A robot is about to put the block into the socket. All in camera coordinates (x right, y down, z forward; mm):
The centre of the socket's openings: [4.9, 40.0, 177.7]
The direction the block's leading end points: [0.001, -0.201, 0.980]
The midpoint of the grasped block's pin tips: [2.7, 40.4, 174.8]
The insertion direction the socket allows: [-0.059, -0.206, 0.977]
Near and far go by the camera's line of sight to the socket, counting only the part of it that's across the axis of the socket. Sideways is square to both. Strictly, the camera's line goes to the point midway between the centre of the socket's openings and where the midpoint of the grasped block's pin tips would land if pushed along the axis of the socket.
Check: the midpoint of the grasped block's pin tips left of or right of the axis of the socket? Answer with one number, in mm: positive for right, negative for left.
-2
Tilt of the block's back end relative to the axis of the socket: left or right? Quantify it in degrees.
left, 3 deg
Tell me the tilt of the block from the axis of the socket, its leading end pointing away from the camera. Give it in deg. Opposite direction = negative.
1
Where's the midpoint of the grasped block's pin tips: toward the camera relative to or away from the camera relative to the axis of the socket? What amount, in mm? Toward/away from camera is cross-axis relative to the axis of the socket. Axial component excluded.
toward, 1 mm
